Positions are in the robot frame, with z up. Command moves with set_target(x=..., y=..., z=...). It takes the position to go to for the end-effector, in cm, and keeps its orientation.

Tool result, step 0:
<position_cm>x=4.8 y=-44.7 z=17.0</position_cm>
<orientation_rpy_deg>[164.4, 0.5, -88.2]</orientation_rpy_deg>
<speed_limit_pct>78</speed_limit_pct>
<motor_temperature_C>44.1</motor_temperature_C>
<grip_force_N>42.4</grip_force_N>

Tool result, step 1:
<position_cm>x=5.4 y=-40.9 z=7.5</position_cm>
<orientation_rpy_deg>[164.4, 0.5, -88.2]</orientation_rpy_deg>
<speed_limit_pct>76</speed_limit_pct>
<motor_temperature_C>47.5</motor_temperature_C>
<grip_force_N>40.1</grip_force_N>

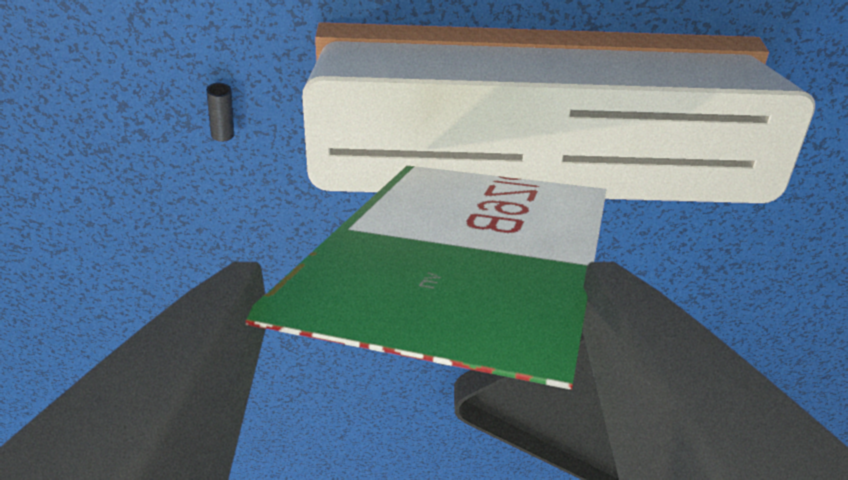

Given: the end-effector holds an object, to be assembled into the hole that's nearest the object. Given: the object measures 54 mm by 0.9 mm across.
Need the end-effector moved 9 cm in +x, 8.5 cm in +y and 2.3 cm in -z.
set_target(x=14.4, y=-32.4, z=5.2)
